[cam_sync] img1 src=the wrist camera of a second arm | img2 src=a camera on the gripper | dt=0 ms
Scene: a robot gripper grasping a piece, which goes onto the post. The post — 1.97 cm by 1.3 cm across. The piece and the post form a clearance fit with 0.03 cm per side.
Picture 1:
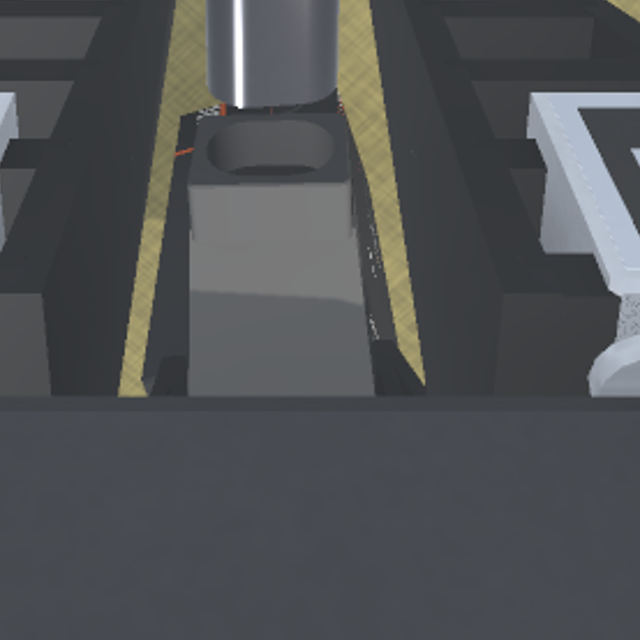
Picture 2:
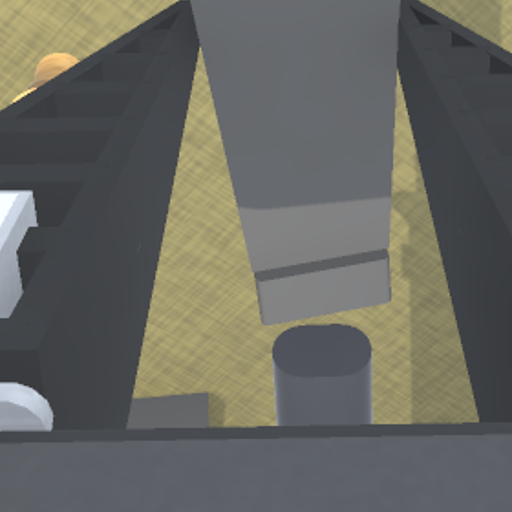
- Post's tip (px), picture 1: (272, 80)
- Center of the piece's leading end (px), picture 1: (270, 147)
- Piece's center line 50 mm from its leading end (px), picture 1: (284, 391)
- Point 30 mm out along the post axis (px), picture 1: (273, 244)
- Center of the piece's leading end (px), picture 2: (319, 281)
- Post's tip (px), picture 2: (321, 349)
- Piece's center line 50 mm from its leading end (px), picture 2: (297, 49)
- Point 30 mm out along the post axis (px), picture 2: (316, 221)
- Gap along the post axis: 13.9 mm
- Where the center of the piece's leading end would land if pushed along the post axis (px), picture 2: (321, 338)
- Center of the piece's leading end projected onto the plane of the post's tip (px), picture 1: (270, 70)
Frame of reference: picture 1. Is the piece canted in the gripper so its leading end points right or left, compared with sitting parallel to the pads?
Left
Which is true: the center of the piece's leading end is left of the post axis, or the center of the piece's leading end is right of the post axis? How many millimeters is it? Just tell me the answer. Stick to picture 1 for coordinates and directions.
Left, 0.4 mm
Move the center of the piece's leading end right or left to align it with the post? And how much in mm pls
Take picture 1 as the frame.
Right, 0.4 mm
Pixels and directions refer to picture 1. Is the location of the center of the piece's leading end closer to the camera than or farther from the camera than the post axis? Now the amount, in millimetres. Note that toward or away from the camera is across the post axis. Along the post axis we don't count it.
Farther, 2.9 mm
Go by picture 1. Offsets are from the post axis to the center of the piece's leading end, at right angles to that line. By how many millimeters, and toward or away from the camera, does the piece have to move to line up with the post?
2.9 mm toward the camera.
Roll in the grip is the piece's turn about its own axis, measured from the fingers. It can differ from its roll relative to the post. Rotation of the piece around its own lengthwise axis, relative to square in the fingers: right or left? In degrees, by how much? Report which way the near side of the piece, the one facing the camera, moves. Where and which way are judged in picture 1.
Left, 9°
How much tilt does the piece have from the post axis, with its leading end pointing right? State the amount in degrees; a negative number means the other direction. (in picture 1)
-3
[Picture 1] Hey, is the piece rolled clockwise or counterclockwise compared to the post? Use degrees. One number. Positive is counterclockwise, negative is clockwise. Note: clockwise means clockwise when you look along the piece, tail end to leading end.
+8
